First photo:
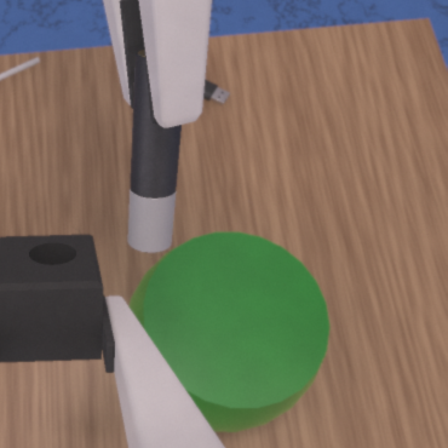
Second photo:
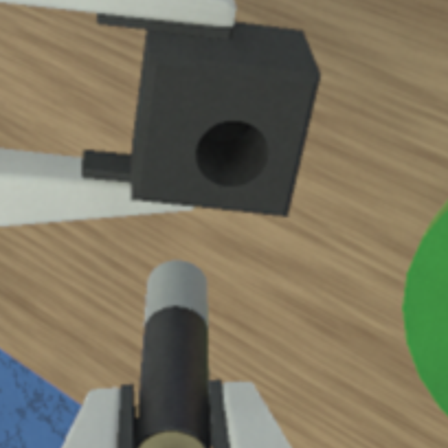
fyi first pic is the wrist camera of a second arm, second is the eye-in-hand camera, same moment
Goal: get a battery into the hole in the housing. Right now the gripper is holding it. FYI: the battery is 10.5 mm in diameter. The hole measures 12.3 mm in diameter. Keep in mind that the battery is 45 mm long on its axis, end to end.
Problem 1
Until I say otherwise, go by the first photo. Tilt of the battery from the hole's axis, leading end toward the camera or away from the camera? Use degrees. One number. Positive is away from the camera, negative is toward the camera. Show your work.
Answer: Leading end at x=149, y=242
20 mm back along its center line: x=154, y=165
If it were straight, that would be at x=155, y=163
The difference has a component of 1.6 px toward the camera
At about 1.45 px/mm, that's 1.6 / 1.45 = 1.1 mm
Its rear end leans asin(1.1 / 20) = 3° that way, so its leading end points away from the camera
So: 3
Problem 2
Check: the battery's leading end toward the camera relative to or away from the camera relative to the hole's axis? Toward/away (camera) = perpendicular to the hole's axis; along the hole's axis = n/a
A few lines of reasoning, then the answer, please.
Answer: The first photo: leading end at x=149, y=242, hole at x=52, y=253
The second photo: leading end at x=177, y=284, hole at x=232, y=154
Let g be the gap along the axis, d the offset away from the first photo's camera, and s the offset to the right in the first photo
s ≈ 24.0 mm
In the first photo it looks 2.0 mm out along the axis: 0.89 g + 0.46 d - 0.05 s = 2.0
In the second photo it looks -13.3 mm across the axis (right is positive): 0.9 d - 0.43 s = -13.3
Solving: g = 5.3 mm, d = -3.3 mm
So: toward
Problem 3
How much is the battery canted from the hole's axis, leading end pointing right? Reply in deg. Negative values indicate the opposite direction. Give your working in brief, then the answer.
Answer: Leading end at x=149, y=242
20 mm back along its center line: x=154, y=165
If it were straight, that would be at x=155, y=163
The difference has a component of 1.0 px left
At about 4.49 px/mm, that's 1.0 / 4.49 = 0.2 mm
Its rear end leans asin(0.2 / 20) = 1° that way, so its leading end points right
So: 1
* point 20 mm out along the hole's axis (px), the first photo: x=51, y=179
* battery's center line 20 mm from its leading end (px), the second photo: x=175, y=353
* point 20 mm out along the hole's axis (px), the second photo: x=242, y=214
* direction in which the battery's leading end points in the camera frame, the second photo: [0.00, -0.53, 0.85]
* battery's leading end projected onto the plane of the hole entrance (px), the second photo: x=176, y=268
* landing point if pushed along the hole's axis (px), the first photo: x=148, y=261
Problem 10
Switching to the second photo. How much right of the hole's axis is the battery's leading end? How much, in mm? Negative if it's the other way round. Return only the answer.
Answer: -11.7
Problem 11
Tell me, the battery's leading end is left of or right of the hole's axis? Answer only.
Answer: left
